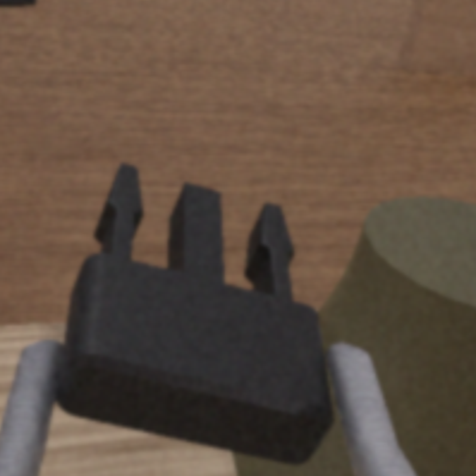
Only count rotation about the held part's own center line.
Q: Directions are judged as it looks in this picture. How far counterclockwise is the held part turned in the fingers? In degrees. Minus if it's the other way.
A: -17
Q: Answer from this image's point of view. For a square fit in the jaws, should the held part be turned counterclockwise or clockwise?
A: counterclockwise
